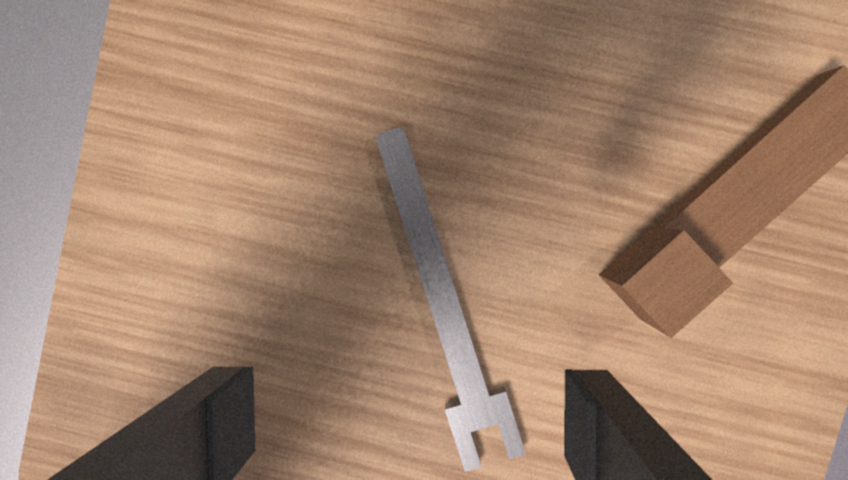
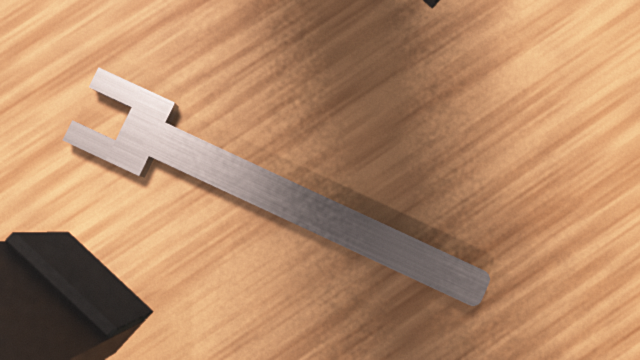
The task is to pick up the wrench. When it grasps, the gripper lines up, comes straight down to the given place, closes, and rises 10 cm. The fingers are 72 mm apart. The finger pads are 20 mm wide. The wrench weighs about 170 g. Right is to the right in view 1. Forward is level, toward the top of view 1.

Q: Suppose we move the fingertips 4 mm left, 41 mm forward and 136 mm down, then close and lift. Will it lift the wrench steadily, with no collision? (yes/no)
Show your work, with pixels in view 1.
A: Open fingertips: [346, 220] and [497, 219]
Their height above the table: 4 mm
Way in: clear.
The fingers overlap it by 4 mm from their tips.
Width at the pads: 20 mm
Once gripped, the pads press on it head-on.
Weight: about 170 g
Center of mass: [447, 313], 47 mm horizontally from the middle of where it's gripped
The pads can hold that.
Answer: yes
